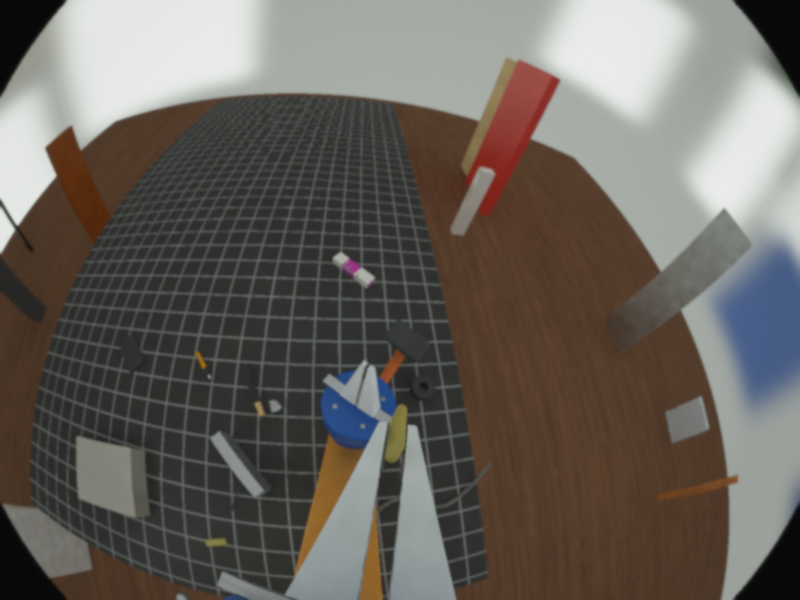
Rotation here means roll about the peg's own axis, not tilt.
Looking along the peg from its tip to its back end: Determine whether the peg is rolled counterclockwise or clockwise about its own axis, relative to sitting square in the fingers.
Counterclockwise
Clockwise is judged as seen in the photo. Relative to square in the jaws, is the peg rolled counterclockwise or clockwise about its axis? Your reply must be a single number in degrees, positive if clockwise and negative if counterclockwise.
+17.8
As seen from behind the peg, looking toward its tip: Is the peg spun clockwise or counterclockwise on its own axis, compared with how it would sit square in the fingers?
Clockwise
